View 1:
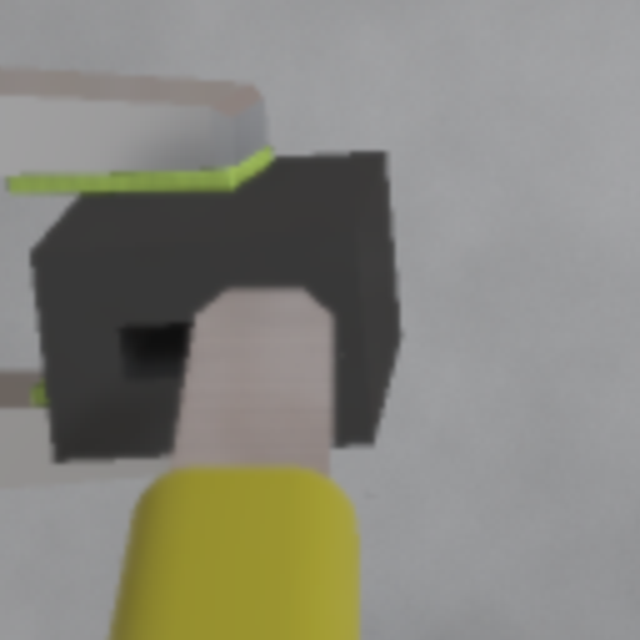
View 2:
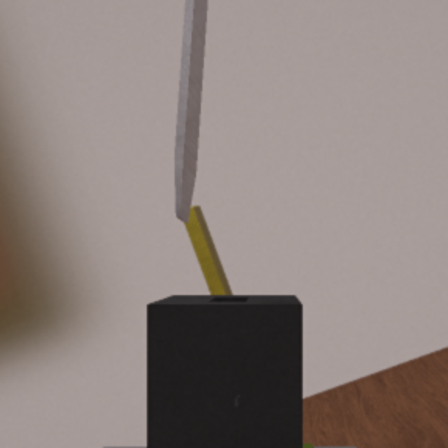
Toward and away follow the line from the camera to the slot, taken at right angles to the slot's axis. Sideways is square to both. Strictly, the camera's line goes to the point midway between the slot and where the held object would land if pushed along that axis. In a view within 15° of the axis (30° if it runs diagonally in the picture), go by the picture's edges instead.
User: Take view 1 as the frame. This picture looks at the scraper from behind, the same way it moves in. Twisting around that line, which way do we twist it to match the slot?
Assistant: Counterclockwise.
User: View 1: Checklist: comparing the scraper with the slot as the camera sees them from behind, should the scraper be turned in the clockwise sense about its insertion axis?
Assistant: No
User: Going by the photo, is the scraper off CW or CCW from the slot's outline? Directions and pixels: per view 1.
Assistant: It's off 5° CW.
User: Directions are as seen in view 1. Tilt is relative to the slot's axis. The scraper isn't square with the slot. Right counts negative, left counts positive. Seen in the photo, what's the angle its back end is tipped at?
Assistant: -6°
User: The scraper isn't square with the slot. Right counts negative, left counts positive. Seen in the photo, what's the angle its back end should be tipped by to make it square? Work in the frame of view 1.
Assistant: 6°
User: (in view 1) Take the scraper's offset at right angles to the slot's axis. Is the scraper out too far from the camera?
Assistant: No
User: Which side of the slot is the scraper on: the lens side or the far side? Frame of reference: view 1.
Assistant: the lens side
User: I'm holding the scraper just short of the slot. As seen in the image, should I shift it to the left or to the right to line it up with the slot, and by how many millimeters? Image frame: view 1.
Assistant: To the left, 2.7 mm
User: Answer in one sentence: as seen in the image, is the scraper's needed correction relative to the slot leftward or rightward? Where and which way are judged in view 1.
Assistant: Its needed correction is leftward.
